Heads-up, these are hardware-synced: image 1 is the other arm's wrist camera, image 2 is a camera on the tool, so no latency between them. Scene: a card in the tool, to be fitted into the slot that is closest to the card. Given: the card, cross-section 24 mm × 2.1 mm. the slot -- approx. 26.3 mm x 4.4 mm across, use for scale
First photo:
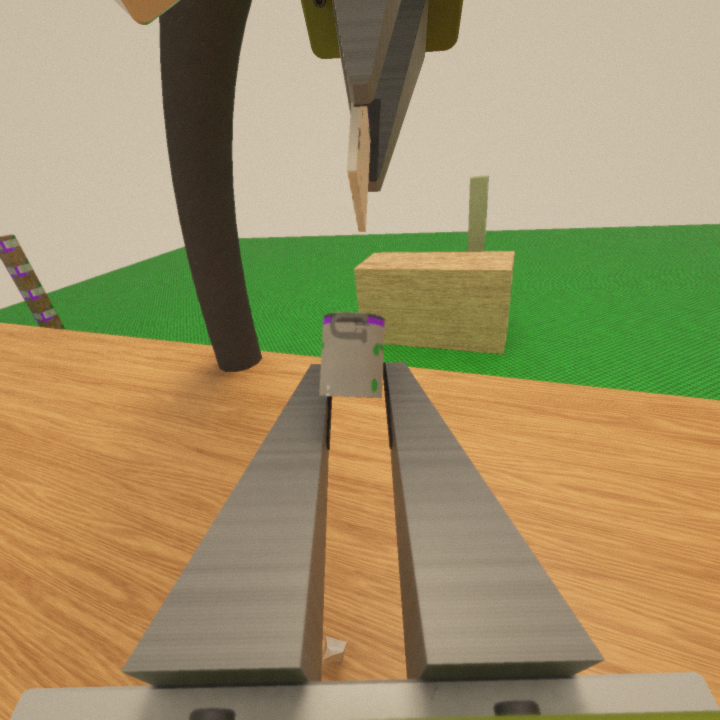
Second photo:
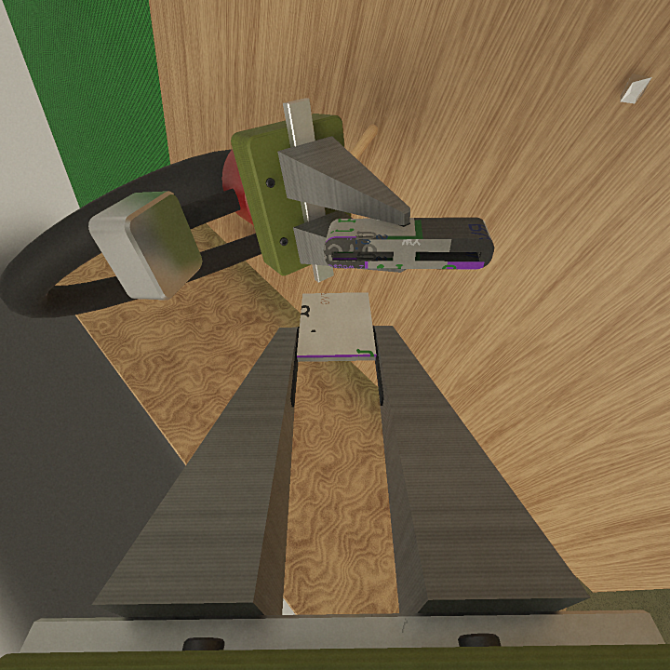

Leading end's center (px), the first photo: (357, 205)
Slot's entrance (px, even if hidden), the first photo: (360, 326)
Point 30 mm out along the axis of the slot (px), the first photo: (365, 218)
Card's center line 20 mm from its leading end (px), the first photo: (361, 139)
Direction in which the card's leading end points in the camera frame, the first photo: [-0.05, 0.97, -0.23]
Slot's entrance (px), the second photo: (362, 256)
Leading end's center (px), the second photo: (335, 294)
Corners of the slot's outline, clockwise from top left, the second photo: (331, 251), (393, 251), (393, 260), (332, 260)
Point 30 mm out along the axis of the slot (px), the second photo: (356, 299)
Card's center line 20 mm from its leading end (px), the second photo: (336, 332)
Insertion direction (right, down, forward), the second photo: [0.12, -0.69, 0.71]
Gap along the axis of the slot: 2.94 cm
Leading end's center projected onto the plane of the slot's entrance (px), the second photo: (343, 253)
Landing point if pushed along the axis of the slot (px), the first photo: (352, 320)
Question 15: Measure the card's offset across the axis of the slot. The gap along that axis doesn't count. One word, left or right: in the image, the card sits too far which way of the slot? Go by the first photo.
left
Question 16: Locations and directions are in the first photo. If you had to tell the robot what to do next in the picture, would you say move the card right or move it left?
I'd say move it right.
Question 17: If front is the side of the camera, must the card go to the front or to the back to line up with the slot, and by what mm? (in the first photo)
To the back, 7.7 mm.
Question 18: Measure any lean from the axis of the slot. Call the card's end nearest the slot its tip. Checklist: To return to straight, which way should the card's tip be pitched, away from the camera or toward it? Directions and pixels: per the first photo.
The tip should be pitched 8° away from the camera.
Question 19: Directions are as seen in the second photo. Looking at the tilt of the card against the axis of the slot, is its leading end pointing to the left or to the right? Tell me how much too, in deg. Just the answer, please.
Left, 8°
